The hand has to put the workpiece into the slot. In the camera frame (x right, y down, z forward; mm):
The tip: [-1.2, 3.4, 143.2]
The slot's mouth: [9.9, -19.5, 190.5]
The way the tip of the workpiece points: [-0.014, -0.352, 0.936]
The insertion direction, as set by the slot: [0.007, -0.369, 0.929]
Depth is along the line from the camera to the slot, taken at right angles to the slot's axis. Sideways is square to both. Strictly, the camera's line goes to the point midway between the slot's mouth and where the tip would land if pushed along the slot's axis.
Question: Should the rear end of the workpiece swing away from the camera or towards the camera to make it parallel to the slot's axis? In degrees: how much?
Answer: Away, 1°
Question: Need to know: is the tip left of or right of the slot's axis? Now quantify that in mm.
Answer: Left, 11 mm
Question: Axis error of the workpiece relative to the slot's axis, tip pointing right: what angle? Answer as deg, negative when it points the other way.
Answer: -1
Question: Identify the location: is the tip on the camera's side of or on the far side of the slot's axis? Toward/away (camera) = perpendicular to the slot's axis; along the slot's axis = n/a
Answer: Far side
